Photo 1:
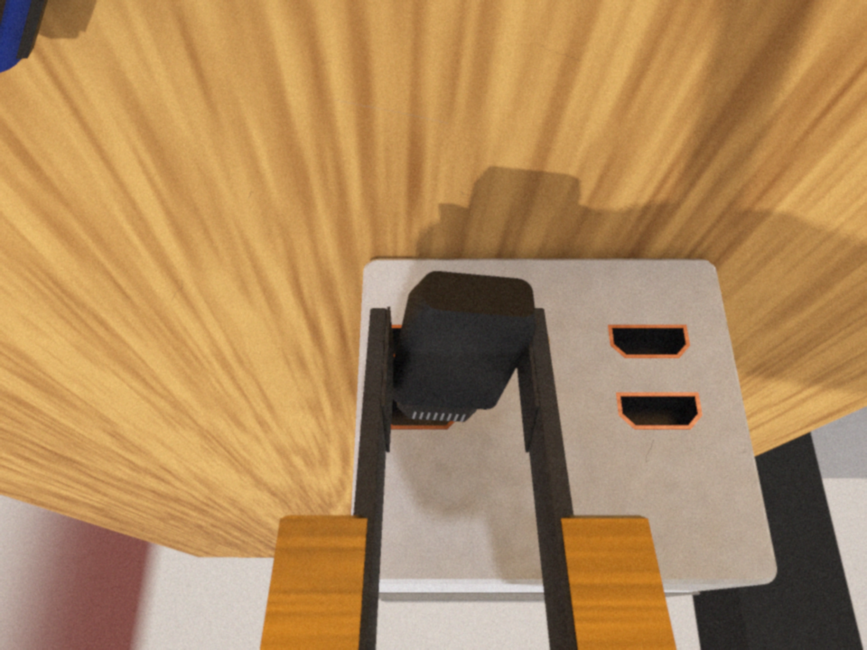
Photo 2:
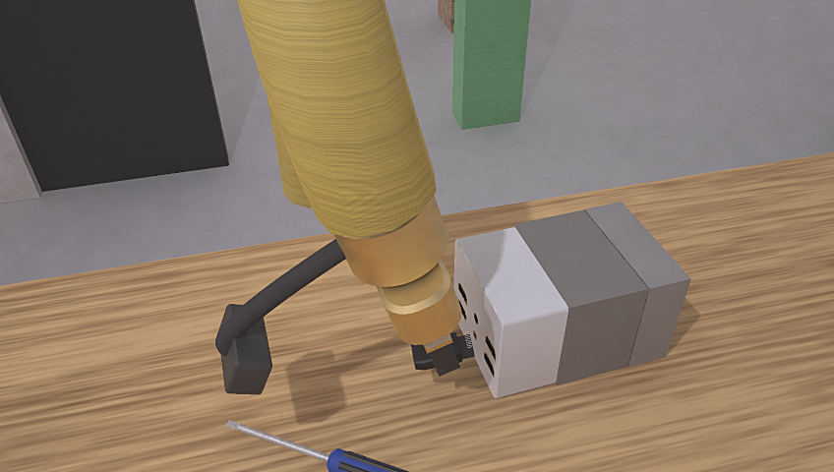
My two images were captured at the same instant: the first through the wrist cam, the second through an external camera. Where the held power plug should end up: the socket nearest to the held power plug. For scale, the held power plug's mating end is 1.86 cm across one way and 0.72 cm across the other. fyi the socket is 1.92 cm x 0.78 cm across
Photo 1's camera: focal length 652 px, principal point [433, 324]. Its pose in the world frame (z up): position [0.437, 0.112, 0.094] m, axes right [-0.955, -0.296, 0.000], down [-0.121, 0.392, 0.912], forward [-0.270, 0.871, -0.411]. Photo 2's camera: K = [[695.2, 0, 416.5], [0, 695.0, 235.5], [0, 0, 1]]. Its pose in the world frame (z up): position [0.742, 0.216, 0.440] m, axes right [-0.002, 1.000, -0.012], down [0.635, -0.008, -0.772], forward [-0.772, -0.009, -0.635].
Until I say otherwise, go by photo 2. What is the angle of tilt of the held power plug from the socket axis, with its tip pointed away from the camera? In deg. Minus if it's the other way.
-13

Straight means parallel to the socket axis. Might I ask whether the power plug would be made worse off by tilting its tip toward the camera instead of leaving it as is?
Yes
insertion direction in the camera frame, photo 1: [0.00, 0.41, 0.91]
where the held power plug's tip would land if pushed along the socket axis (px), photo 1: [436, 422]
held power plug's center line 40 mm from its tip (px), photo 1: [473, 309]
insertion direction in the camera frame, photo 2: [0.96, -0.20, 0.22]

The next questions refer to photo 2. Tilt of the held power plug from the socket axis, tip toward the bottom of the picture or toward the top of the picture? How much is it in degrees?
down, 1°
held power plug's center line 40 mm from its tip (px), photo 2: [419, 355]
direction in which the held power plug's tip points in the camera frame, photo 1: [-0.16, 0.55, 0.82]
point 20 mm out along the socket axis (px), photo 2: [465, 353]
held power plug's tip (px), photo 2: [472, 344]
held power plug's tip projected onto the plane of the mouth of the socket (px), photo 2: [488, 339]
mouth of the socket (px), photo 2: [490, 346]
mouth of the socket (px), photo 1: [419, 410]
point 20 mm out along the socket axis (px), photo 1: [417, 384]

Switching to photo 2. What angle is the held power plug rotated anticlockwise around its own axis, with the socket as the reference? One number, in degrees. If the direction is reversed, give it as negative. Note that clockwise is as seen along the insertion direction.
0
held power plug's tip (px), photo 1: [436, 406]

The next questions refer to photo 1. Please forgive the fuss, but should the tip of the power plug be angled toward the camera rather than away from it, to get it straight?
No

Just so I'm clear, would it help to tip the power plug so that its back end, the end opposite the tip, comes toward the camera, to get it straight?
Yes

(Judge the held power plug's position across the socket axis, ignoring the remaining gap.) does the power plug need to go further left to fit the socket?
yes
